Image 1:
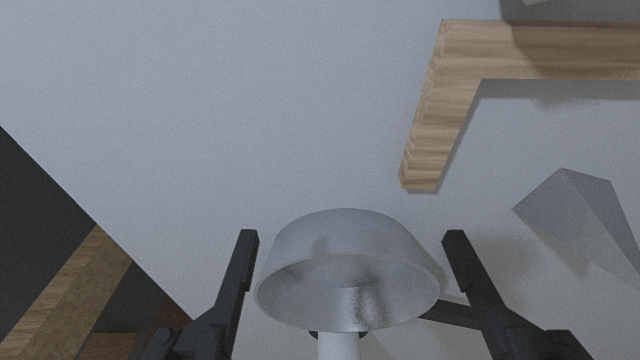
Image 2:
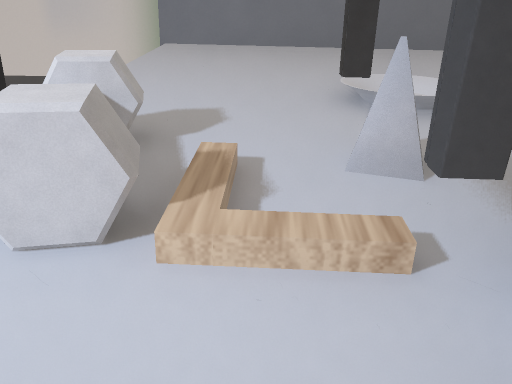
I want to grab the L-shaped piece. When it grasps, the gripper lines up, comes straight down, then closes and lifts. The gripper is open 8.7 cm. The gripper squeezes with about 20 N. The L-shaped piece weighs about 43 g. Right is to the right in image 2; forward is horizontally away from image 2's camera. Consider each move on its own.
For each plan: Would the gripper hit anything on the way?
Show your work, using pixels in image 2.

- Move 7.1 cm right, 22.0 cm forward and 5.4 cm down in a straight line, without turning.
Path of the gripper's tip: (387, 105) to (394, 116)
Height above the table: 7.8 cm to 2.4 cm
After 13.2 cm, a finger hits the solid steel pyramid at (379, 95).
Answer: Yes.

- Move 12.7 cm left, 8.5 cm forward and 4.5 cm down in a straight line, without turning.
Path of the gripper's tip: (387, 105) to (49, 155)
Height above the table: 7.8 cm to 3.3 cm
After 14.7 cm, a finger hits the dumbbell at (89, 126).
Answer: Yes.
